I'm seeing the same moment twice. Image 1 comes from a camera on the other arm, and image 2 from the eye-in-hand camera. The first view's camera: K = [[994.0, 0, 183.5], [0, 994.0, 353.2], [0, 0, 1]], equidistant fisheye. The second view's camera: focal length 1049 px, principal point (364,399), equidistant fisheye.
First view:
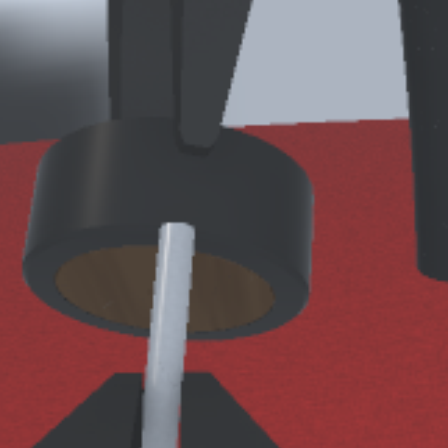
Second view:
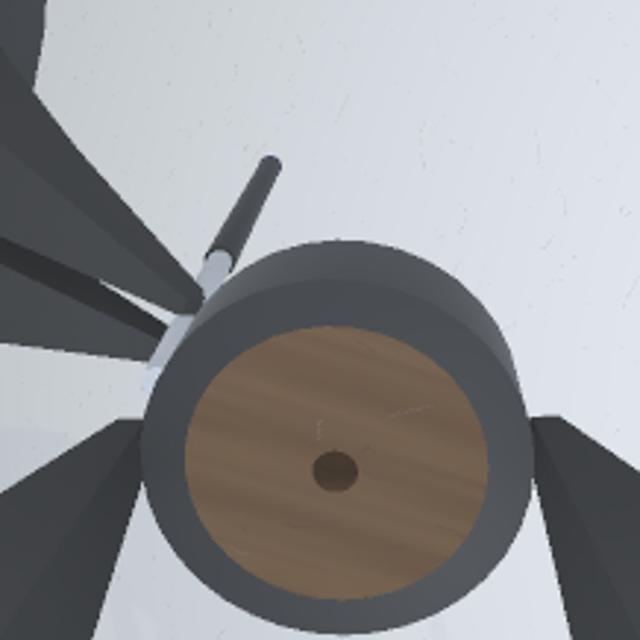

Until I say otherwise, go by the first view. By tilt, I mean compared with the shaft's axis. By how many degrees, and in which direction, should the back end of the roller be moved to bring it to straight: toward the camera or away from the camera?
2°, away from the camera
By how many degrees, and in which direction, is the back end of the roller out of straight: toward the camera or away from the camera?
2°, toward the camera
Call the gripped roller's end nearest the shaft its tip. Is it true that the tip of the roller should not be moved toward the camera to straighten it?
No
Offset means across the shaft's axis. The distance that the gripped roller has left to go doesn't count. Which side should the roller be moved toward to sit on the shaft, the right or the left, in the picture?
right
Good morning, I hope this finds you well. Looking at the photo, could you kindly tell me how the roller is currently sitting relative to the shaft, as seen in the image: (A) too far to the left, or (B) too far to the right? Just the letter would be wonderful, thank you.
A
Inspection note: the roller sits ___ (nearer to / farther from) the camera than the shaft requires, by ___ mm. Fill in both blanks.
Farther from, 24 mm
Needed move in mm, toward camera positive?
24 mm
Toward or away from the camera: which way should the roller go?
Toward the camera
